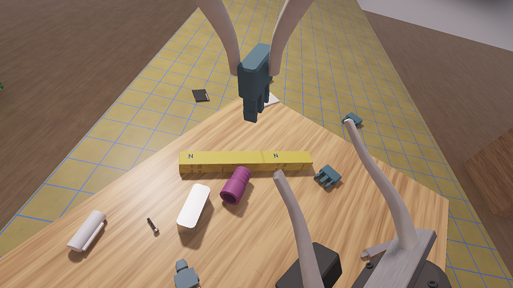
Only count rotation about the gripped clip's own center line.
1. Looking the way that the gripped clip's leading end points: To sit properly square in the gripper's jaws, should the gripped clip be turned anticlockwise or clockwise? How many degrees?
Anticlockwise, 22 deg
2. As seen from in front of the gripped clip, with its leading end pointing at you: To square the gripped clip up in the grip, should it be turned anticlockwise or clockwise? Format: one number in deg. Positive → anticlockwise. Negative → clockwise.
-22
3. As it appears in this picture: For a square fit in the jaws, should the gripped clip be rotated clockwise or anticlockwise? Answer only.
Anticlockwise
